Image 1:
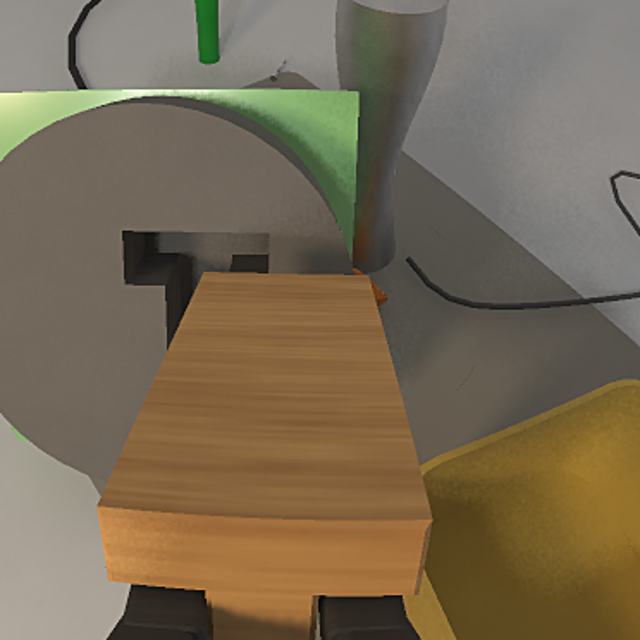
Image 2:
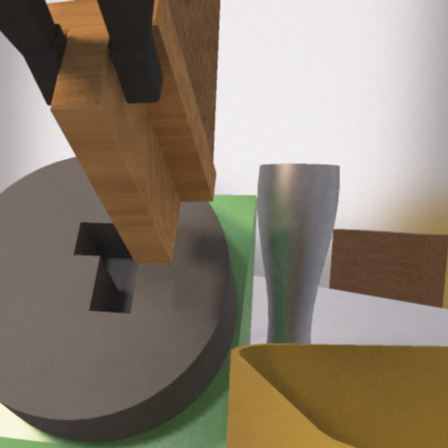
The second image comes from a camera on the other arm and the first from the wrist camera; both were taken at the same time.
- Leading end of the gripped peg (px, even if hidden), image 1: (284, 347)
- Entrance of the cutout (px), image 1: (195, 301)
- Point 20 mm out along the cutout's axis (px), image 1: (188, 327)
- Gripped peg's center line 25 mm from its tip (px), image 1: (281, 396)
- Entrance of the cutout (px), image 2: (118, 266)
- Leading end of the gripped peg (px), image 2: (161, 219)
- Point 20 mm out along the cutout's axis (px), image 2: (106, 244)
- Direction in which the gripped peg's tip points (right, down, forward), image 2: [0.29, 0.40, 0.87]
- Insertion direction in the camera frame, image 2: [0.25, 0.39, 0.89]
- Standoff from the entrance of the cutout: 37 mm
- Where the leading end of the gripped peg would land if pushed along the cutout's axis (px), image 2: (177, 264)
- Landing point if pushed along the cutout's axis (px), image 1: (282, 295)
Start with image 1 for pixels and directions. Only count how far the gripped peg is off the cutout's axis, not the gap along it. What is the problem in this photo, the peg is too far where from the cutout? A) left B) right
B
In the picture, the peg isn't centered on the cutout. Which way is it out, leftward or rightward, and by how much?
Rightward, 25 mm
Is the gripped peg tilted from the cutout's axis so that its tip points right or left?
Right
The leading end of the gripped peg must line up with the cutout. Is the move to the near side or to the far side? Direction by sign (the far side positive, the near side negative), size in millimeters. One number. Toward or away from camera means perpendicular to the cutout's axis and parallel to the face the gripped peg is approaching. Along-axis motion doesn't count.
6
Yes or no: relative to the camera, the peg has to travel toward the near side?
No
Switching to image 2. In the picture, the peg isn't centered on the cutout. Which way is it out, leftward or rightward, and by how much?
Rightward, 24 mm
